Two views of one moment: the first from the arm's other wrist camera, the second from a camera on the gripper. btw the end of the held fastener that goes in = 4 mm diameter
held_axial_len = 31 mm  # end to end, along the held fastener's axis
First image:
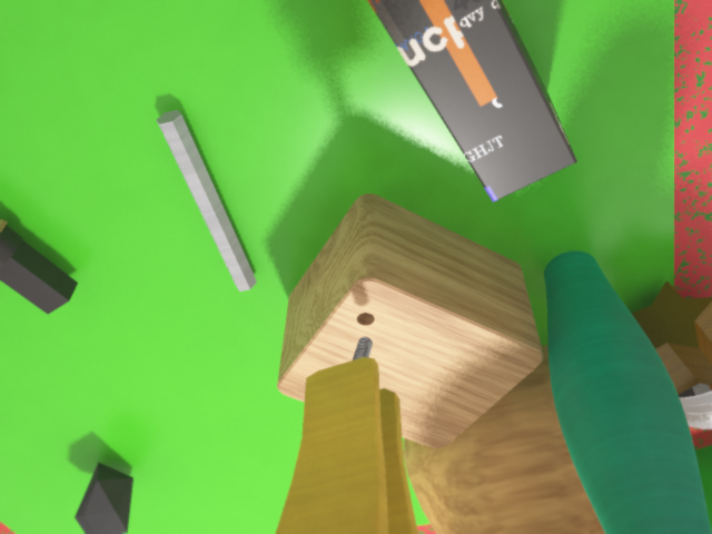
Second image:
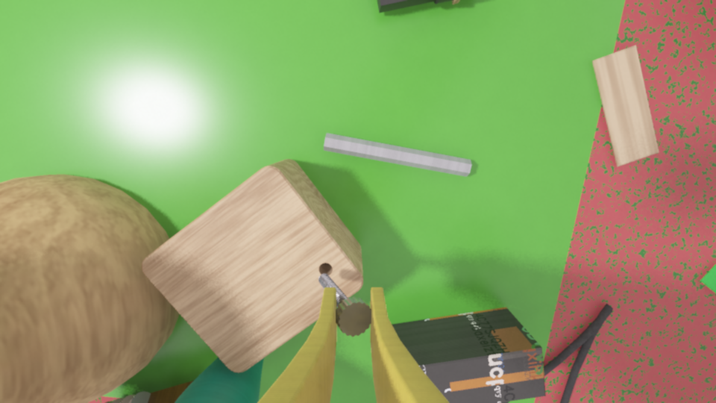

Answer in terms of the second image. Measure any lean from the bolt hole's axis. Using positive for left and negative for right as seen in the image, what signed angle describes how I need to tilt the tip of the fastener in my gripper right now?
-20°

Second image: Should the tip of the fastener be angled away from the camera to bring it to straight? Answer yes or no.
no
